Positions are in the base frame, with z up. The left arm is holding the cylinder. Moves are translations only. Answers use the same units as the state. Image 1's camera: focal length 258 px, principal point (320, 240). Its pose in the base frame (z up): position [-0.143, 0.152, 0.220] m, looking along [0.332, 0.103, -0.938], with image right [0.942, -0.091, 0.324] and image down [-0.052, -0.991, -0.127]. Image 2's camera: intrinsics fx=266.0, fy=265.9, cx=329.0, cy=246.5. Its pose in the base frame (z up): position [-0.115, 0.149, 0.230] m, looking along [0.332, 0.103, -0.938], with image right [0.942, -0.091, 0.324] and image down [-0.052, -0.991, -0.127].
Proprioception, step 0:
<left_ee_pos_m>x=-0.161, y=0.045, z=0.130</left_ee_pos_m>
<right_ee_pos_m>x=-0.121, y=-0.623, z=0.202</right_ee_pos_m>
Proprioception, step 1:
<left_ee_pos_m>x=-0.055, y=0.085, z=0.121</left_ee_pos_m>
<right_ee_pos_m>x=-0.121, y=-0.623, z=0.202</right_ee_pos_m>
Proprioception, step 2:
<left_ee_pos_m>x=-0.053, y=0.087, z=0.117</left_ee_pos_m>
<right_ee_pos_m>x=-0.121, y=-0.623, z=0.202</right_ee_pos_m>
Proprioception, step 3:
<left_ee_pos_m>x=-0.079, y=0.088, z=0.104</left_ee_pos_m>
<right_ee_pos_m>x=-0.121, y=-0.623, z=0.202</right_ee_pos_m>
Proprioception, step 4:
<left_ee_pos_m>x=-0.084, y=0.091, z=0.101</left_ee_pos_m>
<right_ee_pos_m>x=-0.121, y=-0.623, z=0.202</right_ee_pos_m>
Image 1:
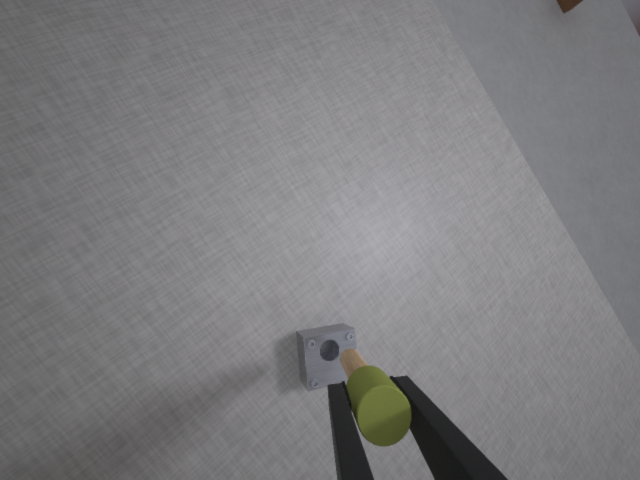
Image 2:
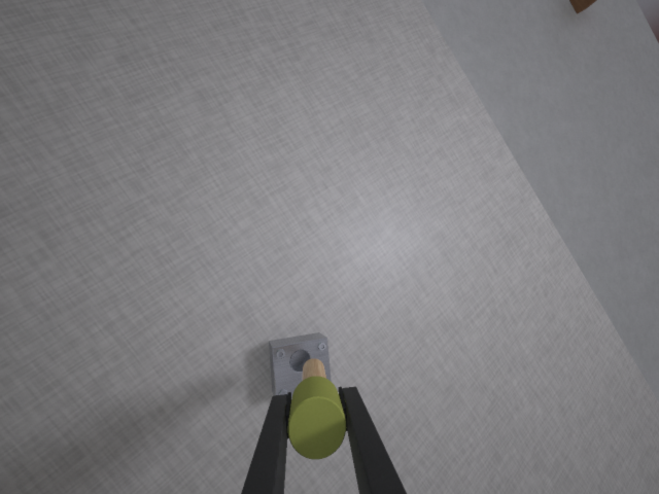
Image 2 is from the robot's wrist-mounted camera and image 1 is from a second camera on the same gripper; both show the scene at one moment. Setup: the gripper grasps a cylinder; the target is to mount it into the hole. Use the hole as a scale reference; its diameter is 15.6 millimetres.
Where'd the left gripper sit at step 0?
x=-0.161, y=0.045, z=0.130
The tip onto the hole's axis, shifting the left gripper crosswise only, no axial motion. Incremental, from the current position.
x=0.000, y=-0.004, z=0.000
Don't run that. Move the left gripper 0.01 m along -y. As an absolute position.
x=-0.084, y=0.081, z=0.101
